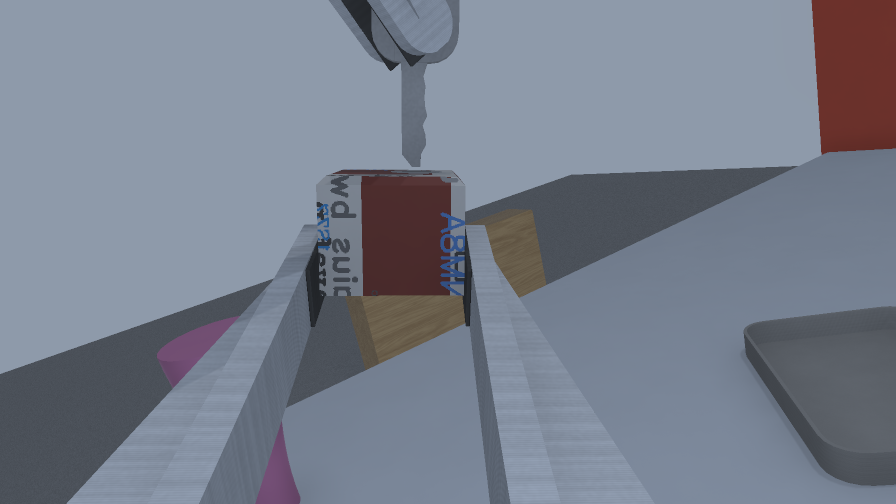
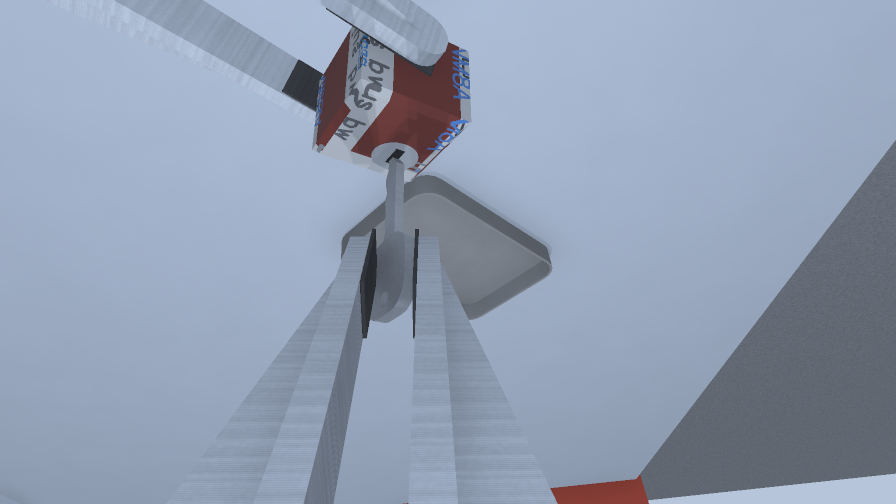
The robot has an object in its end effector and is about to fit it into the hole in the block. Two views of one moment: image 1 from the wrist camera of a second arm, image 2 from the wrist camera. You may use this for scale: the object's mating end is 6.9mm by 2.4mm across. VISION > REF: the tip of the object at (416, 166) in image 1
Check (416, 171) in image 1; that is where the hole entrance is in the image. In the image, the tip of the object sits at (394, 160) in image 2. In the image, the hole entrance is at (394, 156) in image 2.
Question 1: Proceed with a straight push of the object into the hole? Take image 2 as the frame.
Yes. It's lined up and straight, so slide it straight in.
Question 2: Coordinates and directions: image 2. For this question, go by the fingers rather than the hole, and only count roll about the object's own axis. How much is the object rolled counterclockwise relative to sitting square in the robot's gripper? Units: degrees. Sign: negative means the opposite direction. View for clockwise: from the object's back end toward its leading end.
-30
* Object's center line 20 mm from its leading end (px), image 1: (415, 83)
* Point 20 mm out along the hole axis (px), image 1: (416, 88)
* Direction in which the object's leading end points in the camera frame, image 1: [-0.01, 0.98, 0.19]
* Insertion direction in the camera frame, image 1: [-0.01, 0.98, 0.19]
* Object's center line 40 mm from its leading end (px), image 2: (390, 296)
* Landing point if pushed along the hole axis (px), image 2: (394, 156)
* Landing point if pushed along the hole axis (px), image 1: (416, 171)
